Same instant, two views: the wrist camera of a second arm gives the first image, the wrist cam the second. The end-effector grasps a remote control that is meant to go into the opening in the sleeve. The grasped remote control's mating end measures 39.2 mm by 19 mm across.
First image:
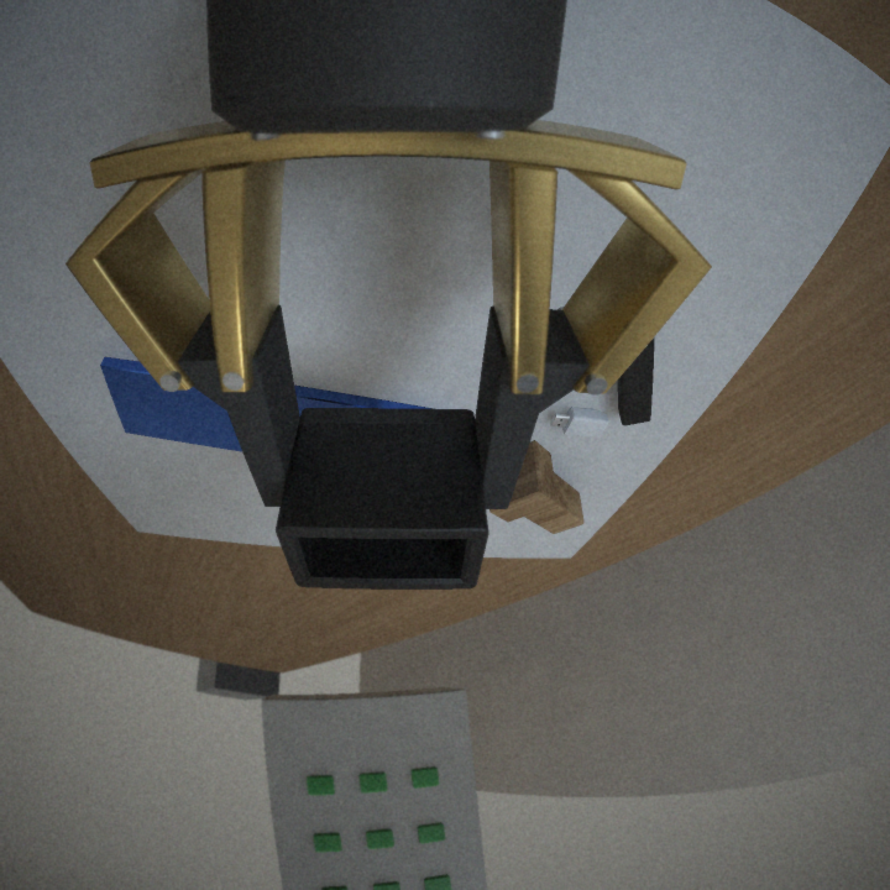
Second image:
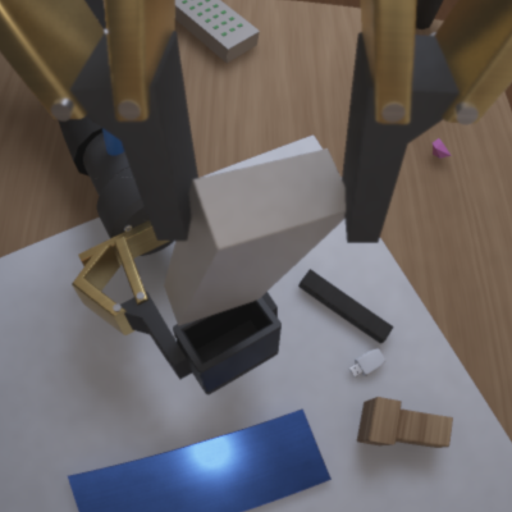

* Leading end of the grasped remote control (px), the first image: [361, 694]
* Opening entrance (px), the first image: [383, 563]
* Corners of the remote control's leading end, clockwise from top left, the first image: [261, 698], [271, 694], [443, 686], [465, 688]
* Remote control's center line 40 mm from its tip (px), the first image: [380, 869]
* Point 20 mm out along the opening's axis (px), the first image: [381, 638]
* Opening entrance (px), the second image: [226, 326]
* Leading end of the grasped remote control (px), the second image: [211, 293]
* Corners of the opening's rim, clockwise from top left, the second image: [183, 329], [249, 293], [270, 322], [202, 361]
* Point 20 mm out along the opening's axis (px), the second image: [225, 309]
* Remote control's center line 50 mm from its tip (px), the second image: [232, 261]
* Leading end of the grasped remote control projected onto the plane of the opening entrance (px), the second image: [216, 324]
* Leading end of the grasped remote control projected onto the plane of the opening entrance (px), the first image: [367, 554]
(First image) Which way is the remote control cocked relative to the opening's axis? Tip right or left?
Left
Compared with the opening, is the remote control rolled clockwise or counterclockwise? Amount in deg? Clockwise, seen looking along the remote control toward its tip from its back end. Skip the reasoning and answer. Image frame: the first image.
Clockwise, 9°
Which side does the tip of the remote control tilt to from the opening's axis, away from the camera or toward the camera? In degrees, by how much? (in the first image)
Toward, 18°
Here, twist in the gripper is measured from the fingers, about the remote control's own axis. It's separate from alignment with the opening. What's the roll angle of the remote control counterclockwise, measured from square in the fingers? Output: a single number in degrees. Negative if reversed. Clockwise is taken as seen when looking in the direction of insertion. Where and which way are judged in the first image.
24
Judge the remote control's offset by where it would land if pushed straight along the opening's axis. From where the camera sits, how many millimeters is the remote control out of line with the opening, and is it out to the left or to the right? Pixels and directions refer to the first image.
4 mm, to the left
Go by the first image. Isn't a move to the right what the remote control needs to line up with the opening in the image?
Yes
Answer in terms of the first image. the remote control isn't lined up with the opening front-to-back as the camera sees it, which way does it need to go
back, away from the camera
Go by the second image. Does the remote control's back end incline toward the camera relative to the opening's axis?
Yes
